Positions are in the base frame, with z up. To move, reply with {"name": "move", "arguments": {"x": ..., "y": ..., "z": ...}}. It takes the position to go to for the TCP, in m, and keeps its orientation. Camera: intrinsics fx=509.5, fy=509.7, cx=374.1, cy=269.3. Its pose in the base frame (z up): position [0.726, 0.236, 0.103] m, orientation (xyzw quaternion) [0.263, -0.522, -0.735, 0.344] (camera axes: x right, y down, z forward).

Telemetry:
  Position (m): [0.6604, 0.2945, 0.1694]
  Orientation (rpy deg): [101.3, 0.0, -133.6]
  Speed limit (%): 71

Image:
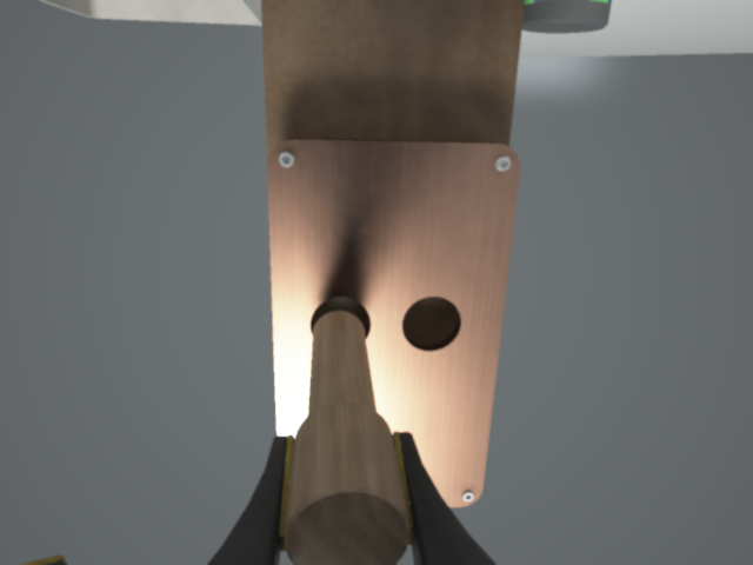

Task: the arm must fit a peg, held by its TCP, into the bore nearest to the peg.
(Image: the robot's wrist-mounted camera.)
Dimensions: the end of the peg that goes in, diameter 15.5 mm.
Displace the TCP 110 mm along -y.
{"name": "move", "arguments": {"x": 0.6604, "y": 0.1845, "z": 0.1694}}
